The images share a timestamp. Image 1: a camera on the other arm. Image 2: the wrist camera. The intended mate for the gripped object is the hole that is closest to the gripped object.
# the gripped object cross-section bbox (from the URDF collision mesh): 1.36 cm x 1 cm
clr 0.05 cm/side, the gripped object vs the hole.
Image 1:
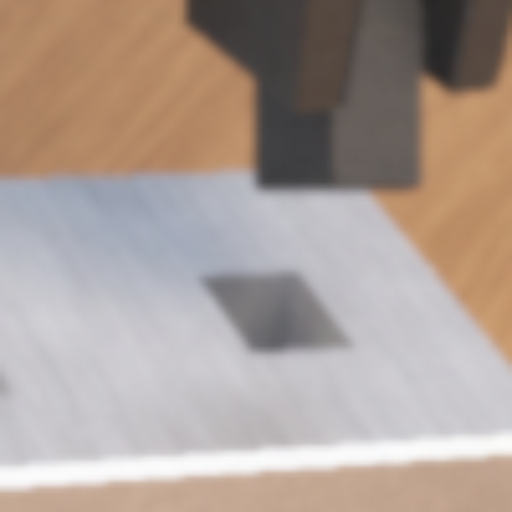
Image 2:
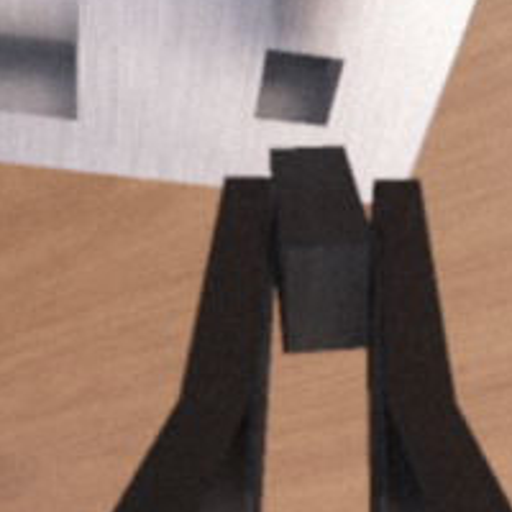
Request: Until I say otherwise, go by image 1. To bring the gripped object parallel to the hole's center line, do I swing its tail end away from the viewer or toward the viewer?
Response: toward

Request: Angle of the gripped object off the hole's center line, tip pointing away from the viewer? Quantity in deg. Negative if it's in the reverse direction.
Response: -26.6

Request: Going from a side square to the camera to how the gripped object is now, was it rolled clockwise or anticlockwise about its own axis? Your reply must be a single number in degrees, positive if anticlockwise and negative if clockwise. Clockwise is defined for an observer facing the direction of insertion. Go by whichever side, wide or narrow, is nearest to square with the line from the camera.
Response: +34.4

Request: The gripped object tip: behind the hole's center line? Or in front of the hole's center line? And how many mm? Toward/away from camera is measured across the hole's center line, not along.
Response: in front, 2 mm

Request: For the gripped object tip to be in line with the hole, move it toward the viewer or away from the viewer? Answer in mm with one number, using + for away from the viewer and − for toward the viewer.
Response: +2

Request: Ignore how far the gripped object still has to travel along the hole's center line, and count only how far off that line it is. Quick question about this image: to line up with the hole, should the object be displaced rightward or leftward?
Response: It should be displaced leftward.

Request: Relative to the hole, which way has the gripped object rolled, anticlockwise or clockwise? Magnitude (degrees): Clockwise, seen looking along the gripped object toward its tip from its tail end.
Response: anticlockwise, 9.1 degrees
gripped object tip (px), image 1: (337, 191)
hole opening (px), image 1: (275, 311)
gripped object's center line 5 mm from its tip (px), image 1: (336, 138)
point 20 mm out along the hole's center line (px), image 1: (311, 128)
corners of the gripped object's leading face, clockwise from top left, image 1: (261, 192), (335, 191), (414, 190), (338, 191)
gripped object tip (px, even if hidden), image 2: (307, 192)
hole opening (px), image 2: (298, 89)
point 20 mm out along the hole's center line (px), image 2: (293, 204)
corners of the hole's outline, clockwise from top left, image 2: (266, 48), (346, 58), (327, 127), (252, 118)
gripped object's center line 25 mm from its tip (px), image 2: (325, 286)
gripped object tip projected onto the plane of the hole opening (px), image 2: (309, 107)
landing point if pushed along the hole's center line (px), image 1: (309, 328)

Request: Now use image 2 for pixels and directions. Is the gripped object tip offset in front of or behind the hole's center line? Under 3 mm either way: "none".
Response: behind
